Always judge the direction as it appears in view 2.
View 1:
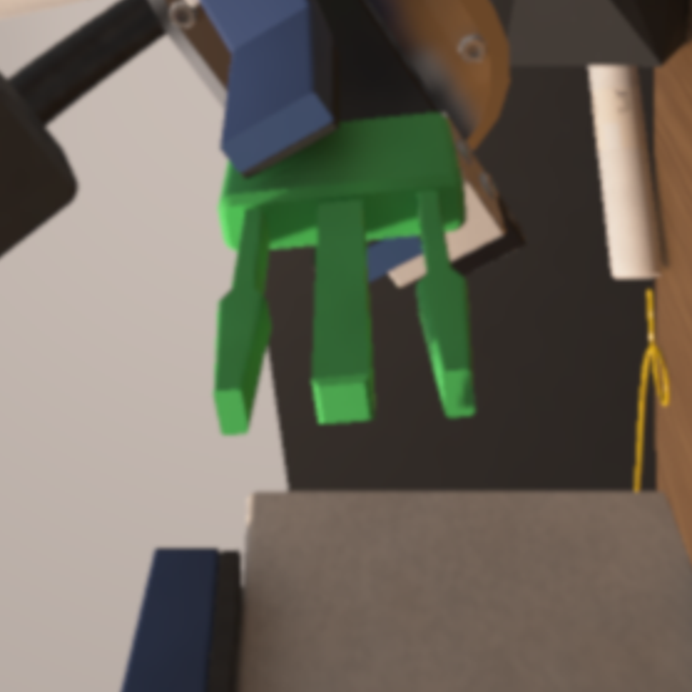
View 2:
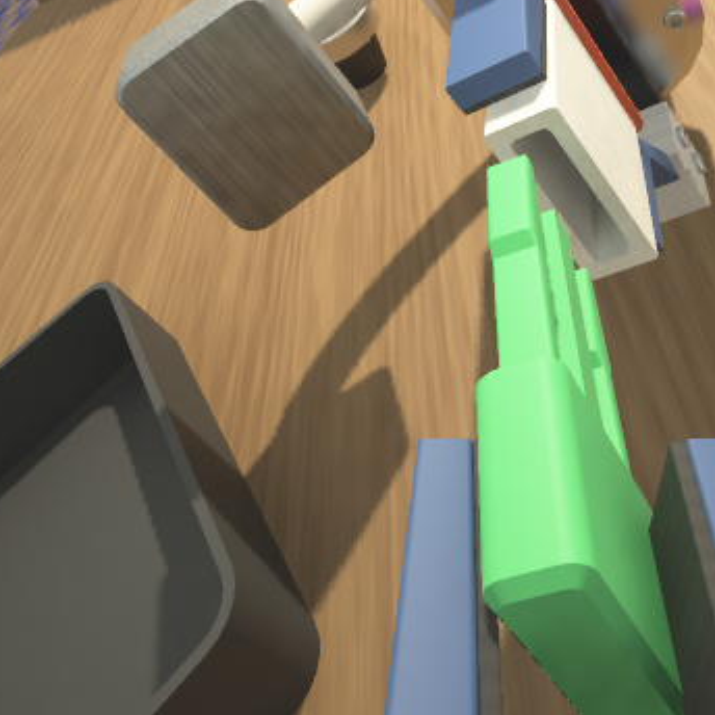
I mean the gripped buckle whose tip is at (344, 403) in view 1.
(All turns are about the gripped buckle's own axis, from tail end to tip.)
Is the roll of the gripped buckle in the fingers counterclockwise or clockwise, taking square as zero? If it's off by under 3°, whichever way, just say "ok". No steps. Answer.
counterclockwise
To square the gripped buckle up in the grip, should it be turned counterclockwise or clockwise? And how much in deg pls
clockwise, 26°
